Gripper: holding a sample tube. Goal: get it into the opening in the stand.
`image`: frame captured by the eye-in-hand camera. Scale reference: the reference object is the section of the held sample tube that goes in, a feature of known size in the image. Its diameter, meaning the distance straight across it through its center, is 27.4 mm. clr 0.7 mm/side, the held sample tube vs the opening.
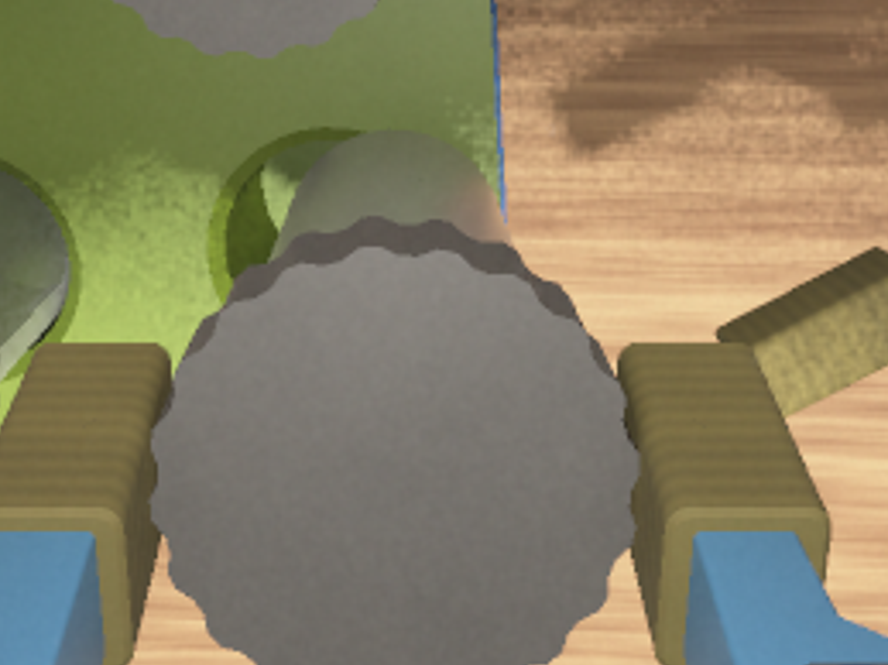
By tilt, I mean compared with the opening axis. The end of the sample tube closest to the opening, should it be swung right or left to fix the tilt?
It should be swung right.

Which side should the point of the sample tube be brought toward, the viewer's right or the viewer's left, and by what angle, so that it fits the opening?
The viewer's right, 2°

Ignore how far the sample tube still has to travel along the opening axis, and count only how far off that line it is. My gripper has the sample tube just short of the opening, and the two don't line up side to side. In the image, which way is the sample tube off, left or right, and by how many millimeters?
Right, 7.1 mm

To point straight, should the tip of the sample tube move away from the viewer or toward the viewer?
toward

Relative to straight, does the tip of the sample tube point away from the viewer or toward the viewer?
away

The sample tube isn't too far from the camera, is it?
No, it isn't.

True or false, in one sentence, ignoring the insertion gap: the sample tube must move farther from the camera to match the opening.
True, it must move farther from the camera.
